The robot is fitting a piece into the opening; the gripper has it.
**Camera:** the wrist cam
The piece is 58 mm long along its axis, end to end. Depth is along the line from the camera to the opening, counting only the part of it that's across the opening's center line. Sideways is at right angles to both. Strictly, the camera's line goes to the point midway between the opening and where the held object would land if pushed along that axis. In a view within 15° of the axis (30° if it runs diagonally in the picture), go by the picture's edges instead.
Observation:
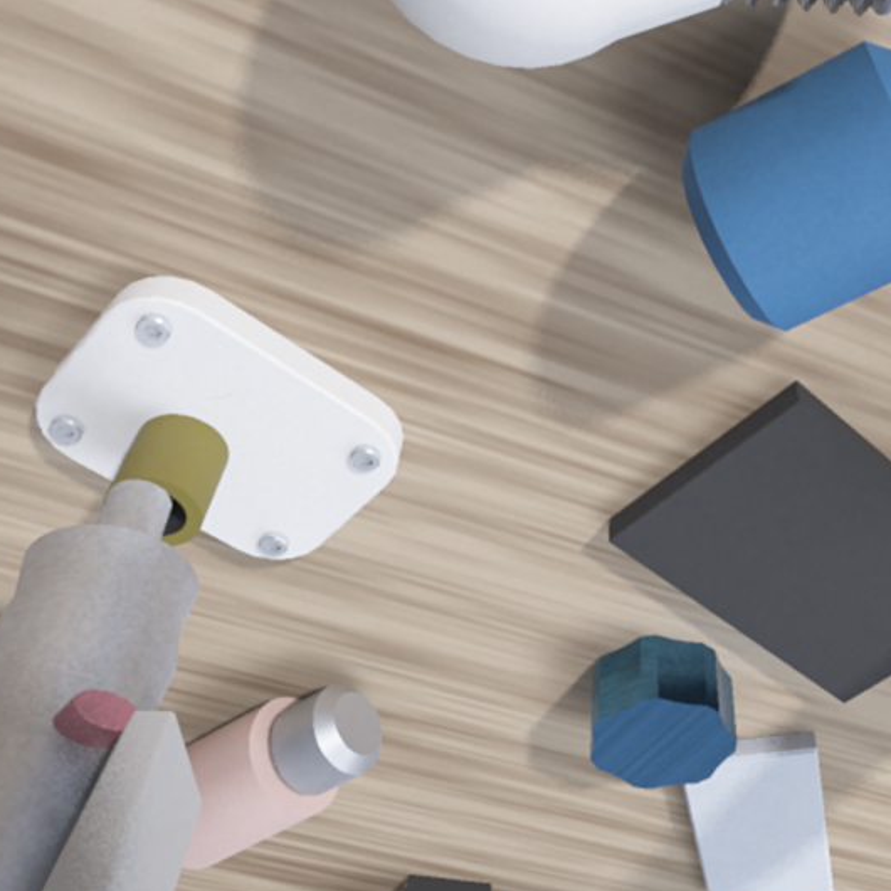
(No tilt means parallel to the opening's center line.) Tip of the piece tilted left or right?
Left
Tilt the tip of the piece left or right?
Right
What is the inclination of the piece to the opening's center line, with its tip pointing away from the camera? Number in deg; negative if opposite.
-4
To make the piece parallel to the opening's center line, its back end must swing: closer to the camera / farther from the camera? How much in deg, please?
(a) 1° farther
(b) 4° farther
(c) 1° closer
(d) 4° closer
d
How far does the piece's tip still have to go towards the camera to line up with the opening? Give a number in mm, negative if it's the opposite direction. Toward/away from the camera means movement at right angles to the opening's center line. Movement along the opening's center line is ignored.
-9.1
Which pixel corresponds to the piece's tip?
(140, 498)
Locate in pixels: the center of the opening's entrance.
(153, 513)
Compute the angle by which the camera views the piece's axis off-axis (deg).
52°
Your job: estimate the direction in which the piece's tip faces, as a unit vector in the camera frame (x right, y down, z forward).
[-0.07, -0.66, 0.75]
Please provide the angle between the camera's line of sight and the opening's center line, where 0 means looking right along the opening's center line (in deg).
48°
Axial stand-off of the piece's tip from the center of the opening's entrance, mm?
6.7 mm
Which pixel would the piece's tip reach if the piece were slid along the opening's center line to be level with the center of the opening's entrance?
(158, 461)
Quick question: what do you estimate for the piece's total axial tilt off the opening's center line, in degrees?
6°
